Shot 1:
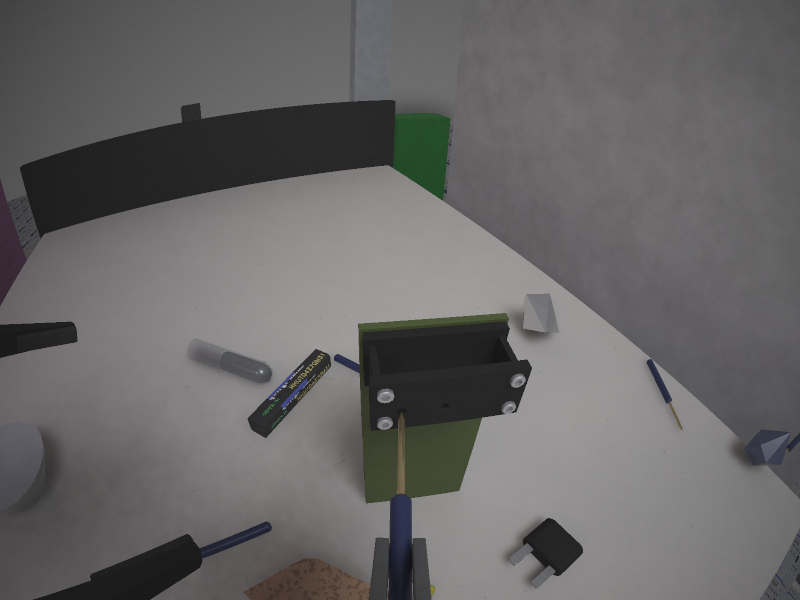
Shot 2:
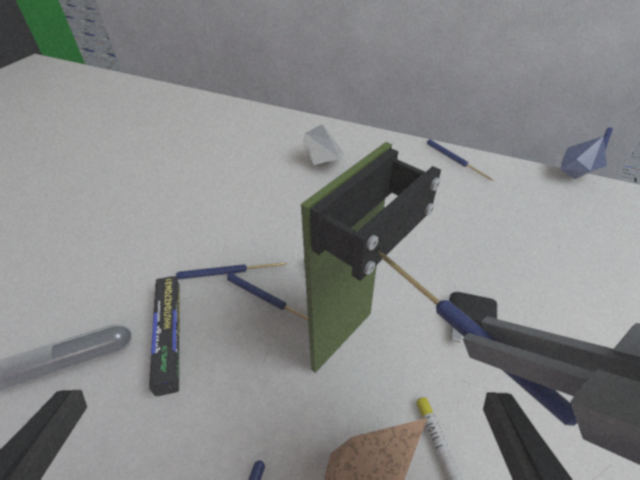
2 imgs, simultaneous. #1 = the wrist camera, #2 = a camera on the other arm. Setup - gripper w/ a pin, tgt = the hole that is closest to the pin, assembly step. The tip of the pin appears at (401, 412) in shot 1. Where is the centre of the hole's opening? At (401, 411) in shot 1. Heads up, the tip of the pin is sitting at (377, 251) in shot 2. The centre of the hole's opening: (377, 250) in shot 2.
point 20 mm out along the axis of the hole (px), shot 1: (410, 453)
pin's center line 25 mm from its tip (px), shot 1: (401, 467)
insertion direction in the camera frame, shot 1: [-0.16, -0.57, 0.80]
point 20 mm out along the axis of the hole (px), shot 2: (414, 272)
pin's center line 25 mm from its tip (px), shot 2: (418, 286)
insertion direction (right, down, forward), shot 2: [-0.75, -0.46, 0.47]
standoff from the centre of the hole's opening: 0.2 mm
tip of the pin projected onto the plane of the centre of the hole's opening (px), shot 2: (377, 251)
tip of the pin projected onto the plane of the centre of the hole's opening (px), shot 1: (401, 412)

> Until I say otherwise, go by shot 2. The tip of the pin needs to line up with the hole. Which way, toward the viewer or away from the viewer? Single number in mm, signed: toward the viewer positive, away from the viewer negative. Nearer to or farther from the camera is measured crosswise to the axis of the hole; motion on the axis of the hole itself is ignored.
+0.2

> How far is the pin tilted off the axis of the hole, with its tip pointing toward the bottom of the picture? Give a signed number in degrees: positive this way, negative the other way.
-10

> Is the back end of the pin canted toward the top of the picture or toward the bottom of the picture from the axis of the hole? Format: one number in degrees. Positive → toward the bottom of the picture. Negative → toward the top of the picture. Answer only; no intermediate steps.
+10

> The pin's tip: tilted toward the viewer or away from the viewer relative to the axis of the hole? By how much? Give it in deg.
4 deg away

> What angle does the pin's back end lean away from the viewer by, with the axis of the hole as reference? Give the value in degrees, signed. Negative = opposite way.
-4
